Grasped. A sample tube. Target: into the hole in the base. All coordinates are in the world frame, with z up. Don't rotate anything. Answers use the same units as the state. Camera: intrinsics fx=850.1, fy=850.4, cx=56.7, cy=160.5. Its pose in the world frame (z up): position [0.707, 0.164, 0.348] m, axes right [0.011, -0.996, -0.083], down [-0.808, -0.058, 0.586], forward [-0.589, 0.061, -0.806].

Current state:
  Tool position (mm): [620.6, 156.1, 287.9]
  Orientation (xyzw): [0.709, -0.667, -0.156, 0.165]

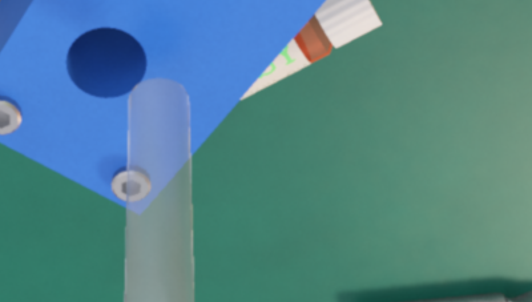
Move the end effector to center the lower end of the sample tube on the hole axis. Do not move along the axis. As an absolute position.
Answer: [620.3, 164.2, 287.9]
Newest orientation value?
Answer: [0.709, -0.667, -0.156, 0.165]
